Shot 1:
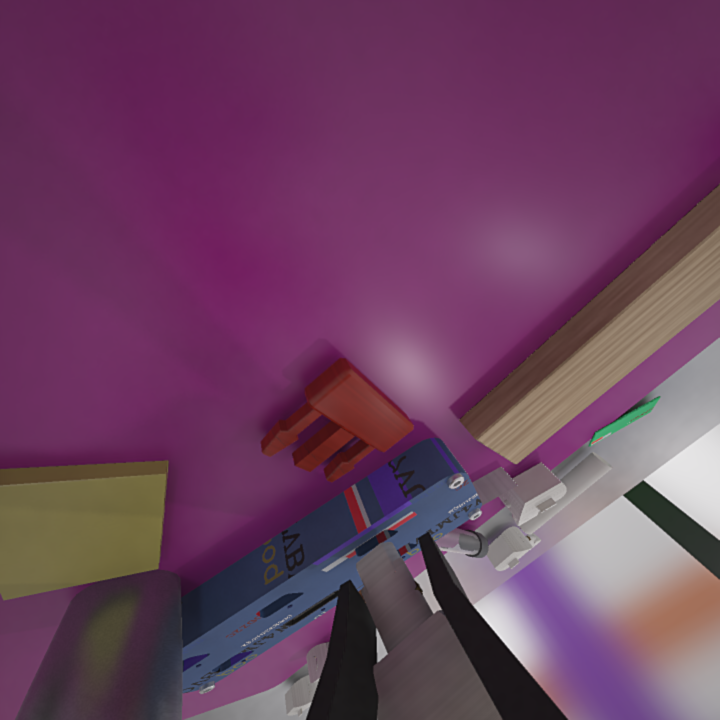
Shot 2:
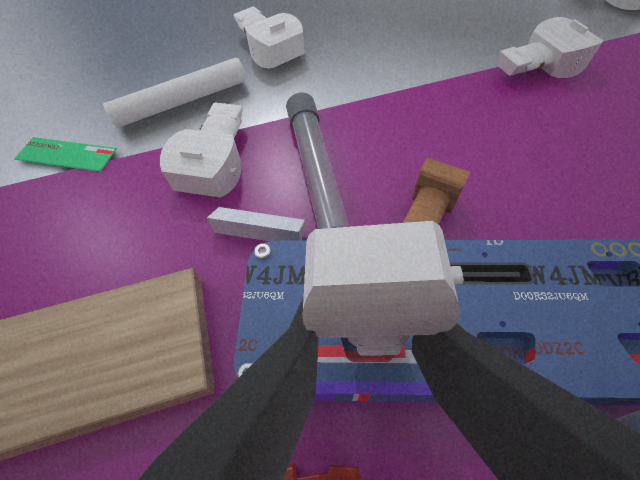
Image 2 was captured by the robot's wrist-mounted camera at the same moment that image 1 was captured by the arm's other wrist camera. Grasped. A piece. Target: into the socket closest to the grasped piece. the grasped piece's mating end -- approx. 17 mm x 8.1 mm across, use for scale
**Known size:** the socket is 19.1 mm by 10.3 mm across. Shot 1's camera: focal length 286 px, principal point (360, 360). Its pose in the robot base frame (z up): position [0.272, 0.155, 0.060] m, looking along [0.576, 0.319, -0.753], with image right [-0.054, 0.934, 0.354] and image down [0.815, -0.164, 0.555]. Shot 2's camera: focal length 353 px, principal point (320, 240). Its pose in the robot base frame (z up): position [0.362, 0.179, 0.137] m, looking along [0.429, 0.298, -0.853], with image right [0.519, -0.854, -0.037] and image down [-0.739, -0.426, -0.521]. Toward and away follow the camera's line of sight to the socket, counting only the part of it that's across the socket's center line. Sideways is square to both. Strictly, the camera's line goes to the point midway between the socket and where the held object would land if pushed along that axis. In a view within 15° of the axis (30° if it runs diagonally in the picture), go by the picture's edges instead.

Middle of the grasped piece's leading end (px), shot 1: (371, 554)
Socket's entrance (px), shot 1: (374, 542)
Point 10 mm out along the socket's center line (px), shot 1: (385, 570)
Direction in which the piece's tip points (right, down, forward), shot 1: [-0.47, -0.53, 0.70]
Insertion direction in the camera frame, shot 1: [-0.35, -0.56, 0.75]
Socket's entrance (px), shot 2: (369, 346)
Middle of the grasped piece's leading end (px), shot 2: (378, 343)
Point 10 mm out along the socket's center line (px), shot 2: (371, 337)
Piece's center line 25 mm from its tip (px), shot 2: (377, 312)
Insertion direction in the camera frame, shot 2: [0.04, 0.52, 0.85]
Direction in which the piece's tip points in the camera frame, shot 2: [0.15, 0.57, 0.81]
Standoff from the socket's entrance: 3.1 mm
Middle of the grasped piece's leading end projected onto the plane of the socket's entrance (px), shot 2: (377, 345)
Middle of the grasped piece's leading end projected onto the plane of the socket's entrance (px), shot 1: (368, 546)
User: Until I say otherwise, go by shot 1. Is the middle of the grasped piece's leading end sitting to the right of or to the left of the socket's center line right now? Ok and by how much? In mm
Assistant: 2.7 mm left
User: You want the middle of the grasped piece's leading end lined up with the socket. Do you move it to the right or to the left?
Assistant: Right
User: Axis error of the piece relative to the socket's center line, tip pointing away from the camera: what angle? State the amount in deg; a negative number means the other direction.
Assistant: -2
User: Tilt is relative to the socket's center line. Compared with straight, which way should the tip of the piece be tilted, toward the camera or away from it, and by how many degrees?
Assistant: Away from the camera, 2°
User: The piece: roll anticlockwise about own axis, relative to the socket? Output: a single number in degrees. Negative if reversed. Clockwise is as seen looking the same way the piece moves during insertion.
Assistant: 0
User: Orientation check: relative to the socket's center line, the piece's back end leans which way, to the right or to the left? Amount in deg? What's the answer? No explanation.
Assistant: 7 deg right
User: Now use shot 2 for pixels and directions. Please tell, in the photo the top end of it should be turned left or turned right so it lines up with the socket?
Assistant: right
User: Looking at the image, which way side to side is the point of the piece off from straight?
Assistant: Right
